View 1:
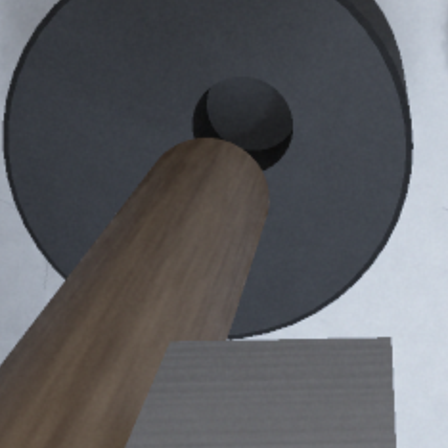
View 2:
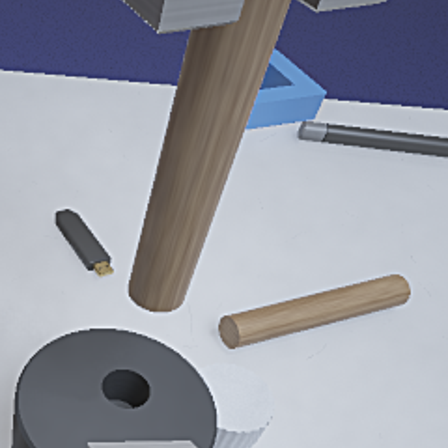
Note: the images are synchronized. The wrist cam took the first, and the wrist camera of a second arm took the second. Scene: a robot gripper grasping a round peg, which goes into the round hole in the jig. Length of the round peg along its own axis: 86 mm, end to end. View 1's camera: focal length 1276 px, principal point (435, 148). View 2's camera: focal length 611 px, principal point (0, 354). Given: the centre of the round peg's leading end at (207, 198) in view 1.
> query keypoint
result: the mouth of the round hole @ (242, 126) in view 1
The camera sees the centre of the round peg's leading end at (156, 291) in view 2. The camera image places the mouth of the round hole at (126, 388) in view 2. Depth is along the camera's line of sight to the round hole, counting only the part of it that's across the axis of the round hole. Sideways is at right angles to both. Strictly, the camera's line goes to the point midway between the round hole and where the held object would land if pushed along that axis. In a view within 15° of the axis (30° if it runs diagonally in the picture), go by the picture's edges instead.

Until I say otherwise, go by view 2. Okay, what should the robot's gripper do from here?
It's lined up and straight, so slide it straight in.

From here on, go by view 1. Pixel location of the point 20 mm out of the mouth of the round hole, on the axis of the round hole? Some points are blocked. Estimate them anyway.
(227, 155)

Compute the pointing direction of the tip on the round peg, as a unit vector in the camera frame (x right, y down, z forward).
[-0.04, -0.21, 0.98]

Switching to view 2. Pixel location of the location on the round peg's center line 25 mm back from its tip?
(179, 213)

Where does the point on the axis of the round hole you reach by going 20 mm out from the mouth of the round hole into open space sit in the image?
(138, 347)

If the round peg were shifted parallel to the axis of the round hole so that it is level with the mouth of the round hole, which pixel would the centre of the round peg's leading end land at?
(126, 388)

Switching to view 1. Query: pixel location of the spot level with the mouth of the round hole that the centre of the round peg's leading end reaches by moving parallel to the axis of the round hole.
(243, 127)
